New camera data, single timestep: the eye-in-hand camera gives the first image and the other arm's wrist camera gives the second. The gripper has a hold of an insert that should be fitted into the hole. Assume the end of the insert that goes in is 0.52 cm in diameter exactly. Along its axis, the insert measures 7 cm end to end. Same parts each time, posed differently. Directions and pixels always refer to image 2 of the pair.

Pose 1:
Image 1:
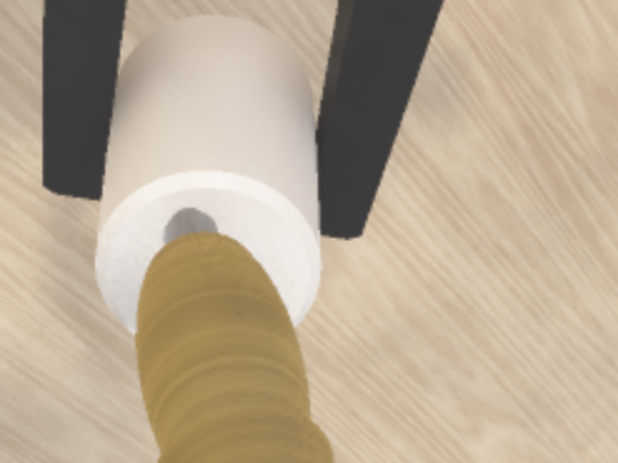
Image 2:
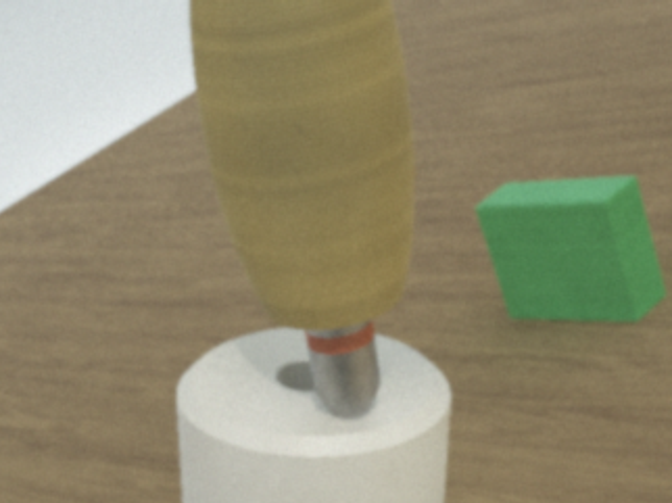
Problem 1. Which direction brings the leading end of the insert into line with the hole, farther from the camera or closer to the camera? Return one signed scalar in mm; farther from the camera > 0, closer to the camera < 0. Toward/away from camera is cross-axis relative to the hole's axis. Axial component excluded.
+7

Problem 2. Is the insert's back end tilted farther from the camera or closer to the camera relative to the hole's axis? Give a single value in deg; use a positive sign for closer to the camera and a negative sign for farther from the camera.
+1
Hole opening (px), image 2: (311, 374)
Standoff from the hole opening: 0 mm

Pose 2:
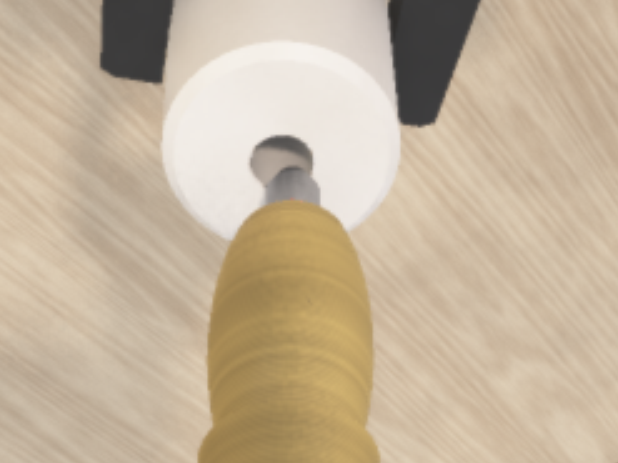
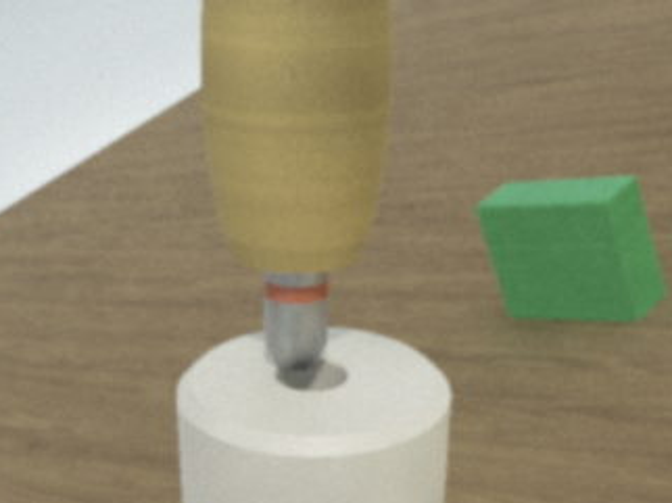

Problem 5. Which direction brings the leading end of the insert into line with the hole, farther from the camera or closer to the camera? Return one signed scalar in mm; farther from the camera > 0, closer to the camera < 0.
-1

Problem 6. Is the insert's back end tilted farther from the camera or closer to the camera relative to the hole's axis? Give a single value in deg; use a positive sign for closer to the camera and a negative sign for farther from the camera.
-5
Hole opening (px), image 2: (311, 374)
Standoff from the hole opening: 0 mm

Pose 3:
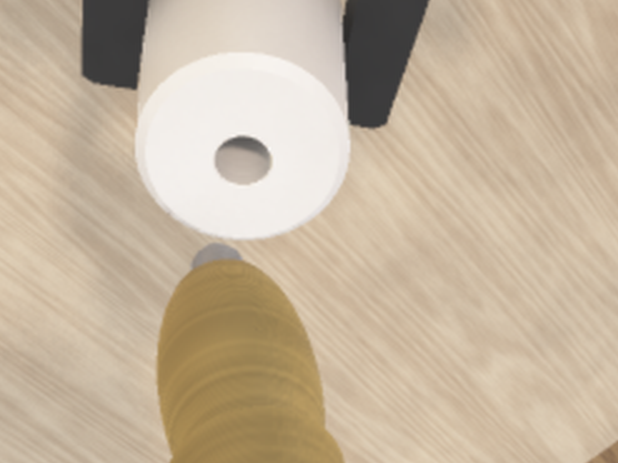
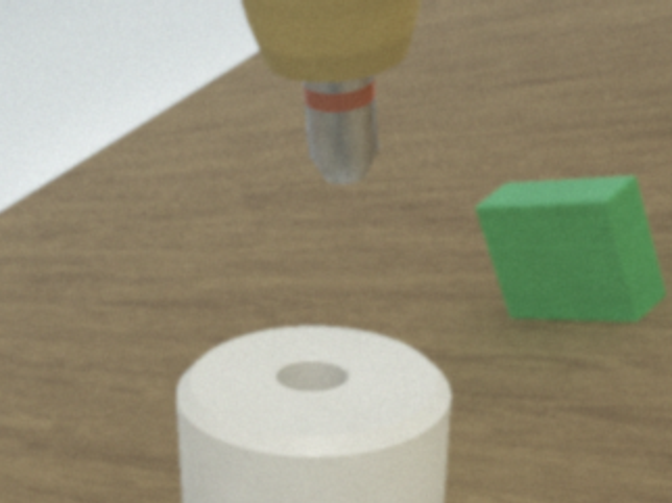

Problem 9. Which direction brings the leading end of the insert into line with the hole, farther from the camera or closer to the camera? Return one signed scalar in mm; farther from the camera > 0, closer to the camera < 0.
-1

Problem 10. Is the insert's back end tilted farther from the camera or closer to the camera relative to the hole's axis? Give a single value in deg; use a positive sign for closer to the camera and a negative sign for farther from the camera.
+7
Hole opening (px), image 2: (311, 374)
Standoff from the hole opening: 16 mm
